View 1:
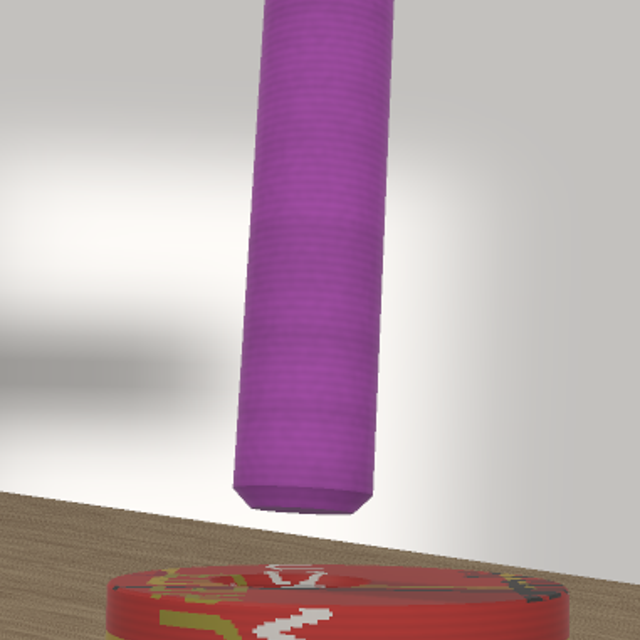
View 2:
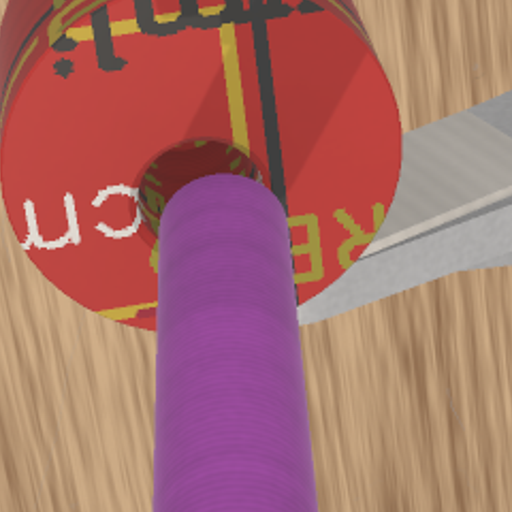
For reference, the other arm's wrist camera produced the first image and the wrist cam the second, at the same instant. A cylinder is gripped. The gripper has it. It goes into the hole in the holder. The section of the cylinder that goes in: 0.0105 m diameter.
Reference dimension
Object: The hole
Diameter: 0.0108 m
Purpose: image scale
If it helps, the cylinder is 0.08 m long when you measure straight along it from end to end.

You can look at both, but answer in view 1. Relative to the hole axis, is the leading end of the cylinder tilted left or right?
left
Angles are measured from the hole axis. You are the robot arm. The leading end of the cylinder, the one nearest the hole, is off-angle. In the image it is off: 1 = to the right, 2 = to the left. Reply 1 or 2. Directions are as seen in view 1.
2
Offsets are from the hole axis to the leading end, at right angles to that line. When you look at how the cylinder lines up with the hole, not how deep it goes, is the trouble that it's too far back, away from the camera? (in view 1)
No
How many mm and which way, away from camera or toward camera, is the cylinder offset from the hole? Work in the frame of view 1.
1.3 mm toward the camera.
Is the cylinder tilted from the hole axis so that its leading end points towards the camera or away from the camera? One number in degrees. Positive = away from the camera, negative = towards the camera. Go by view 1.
-6
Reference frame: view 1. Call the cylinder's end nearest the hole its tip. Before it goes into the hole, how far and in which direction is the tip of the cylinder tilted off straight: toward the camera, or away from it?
6° toward the camera
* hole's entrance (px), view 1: (291, 580)
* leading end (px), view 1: (301, 510)
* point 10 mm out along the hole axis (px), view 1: (292, 445)
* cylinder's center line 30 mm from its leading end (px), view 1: (322, 126)
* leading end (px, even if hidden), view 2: (223, 222)
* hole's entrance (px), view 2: (201, 201)
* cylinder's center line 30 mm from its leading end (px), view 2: (232, 442)
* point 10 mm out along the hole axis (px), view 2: (215, 264)
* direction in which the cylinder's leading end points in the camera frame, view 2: [0.00, -0.39, 0.92]
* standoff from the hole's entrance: 5.2 mm
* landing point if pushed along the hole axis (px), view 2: (215, 191)
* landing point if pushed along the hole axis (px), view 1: (301, 582)
